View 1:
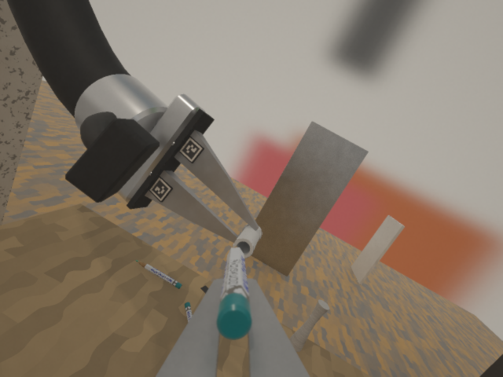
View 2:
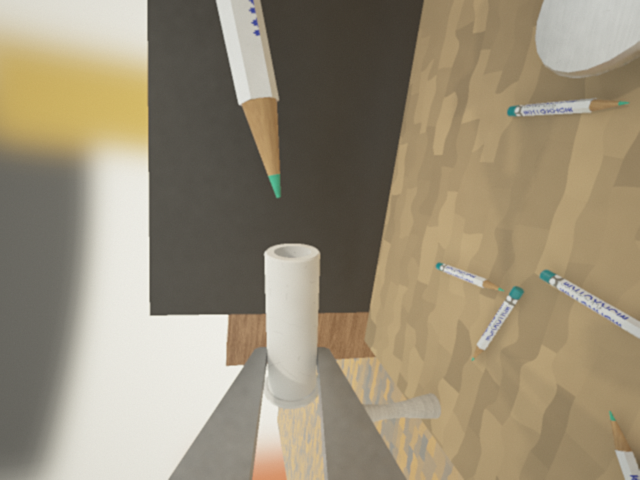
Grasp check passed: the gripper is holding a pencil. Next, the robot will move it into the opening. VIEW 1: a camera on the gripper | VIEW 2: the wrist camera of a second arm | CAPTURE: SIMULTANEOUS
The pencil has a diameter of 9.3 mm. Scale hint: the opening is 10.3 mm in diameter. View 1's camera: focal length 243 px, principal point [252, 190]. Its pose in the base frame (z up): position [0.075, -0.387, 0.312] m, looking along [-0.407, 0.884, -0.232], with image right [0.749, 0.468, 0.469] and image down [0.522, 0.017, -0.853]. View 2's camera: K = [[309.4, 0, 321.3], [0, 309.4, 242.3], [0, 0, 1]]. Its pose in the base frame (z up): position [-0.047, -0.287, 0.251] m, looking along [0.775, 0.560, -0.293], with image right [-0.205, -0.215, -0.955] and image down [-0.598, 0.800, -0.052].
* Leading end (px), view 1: [235, 246]
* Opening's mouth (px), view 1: [243, 248]
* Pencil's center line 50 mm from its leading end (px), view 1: [235, 270]
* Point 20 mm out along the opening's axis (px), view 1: [237, 257]
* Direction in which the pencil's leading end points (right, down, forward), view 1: [-0.07, 0.02, 1.00]
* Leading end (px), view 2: [278, 197]
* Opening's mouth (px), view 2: [292, 251]
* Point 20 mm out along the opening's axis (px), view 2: [292, 178]
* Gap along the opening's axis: 0.016 m
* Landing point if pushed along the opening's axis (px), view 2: [279, 258]
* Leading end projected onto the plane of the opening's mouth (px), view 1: [240, 240]

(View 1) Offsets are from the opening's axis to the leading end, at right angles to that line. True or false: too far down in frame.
False

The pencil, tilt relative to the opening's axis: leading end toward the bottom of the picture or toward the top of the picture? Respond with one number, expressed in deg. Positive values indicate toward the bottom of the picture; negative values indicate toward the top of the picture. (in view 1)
5

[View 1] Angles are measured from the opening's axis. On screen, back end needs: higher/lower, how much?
Lower, 5°

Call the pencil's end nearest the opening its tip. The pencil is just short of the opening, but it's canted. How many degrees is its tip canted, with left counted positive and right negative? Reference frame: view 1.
+12°

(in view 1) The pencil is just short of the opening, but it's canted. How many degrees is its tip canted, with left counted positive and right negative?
+12°
